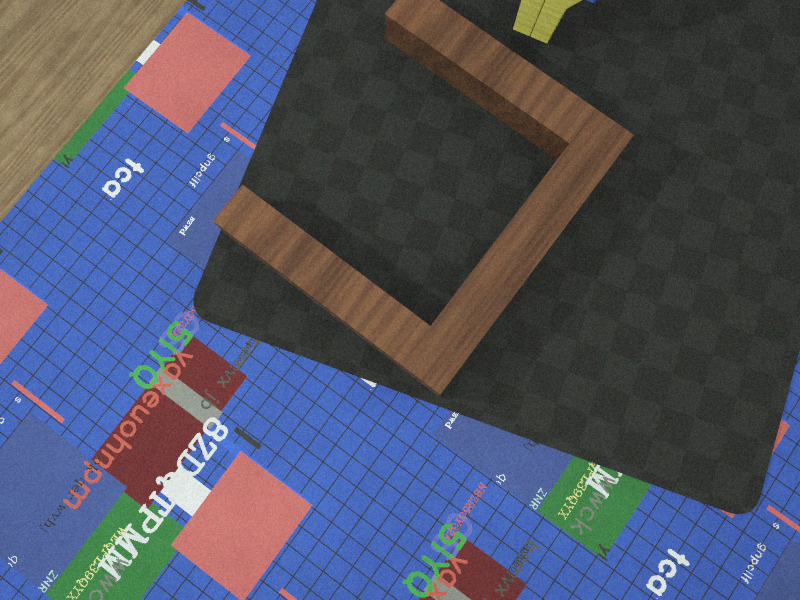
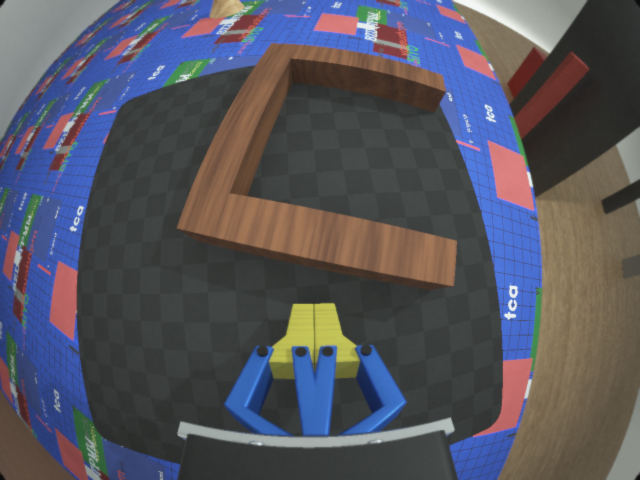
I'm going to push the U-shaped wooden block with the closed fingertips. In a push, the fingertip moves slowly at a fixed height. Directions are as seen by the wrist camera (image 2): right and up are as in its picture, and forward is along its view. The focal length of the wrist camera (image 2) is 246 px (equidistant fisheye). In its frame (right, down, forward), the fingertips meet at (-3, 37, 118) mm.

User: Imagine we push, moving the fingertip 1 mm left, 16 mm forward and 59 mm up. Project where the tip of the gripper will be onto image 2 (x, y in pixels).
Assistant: (313, 199)

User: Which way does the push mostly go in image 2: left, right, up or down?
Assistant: up

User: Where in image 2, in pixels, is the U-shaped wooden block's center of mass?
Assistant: (312, 128)

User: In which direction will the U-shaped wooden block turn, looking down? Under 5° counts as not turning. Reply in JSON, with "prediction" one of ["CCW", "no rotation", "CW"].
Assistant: {"prediction": "no rotation"}

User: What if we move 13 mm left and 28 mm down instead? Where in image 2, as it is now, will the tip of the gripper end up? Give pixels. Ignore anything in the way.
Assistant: (288, 362)

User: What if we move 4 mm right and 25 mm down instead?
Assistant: (320, 358)
